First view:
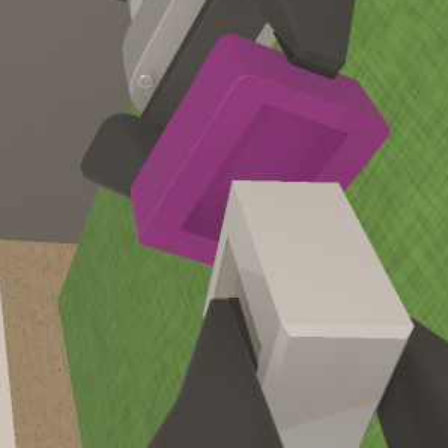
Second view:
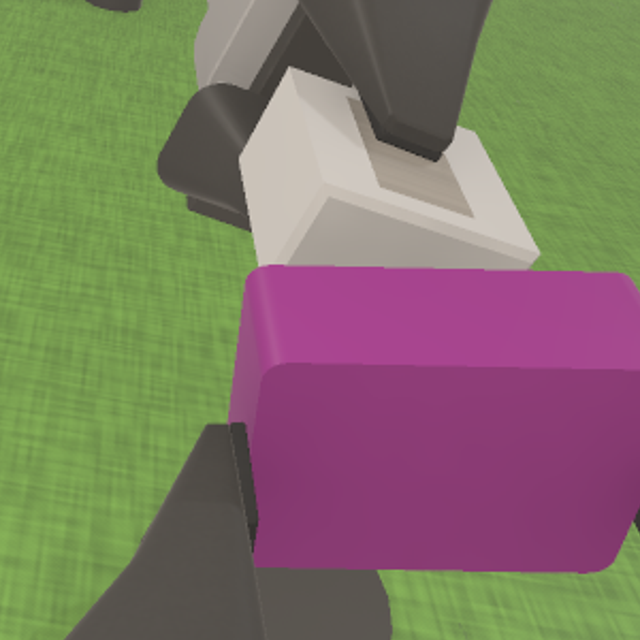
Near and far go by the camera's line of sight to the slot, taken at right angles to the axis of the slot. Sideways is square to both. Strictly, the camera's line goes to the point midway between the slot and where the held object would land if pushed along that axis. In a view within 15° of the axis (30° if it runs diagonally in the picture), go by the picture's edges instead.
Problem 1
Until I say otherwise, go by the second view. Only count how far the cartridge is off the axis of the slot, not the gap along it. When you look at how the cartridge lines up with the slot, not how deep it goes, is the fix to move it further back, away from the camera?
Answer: Yes
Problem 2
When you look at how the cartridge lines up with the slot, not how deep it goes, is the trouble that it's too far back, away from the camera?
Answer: No
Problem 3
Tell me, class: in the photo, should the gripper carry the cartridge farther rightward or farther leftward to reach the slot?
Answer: It should carry it farther leftward.
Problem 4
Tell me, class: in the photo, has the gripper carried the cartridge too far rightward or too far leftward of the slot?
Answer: It has carried it too far rightward.
